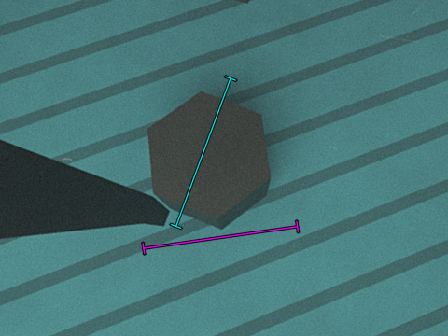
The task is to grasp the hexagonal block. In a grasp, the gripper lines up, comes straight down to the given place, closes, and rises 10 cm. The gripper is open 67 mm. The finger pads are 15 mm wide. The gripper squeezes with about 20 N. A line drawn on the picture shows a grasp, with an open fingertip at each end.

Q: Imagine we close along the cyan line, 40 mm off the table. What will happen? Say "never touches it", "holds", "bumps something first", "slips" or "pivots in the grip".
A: never touches it
